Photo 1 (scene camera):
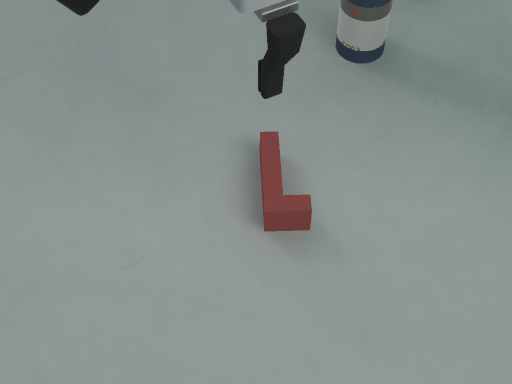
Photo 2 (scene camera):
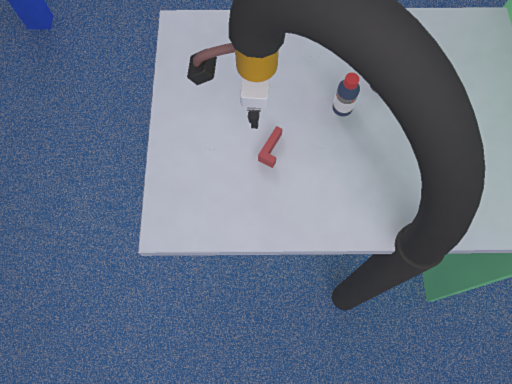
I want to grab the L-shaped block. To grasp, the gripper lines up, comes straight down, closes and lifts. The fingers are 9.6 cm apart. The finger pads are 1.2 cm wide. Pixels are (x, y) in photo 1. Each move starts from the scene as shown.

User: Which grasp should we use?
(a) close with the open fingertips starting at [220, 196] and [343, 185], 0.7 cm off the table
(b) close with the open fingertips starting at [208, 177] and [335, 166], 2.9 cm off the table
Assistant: (a)

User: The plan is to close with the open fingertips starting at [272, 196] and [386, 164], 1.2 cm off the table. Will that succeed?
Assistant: No

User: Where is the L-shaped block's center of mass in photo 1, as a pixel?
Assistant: [276, 186]

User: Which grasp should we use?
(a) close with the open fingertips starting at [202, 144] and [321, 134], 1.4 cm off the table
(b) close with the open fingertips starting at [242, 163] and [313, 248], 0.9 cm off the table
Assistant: (a)

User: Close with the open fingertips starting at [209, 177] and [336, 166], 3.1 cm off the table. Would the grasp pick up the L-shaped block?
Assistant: No.

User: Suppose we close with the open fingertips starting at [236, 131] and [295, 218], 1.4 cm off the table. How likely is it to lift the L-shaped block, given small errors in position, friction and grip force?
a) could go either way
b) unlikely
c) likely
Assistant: b
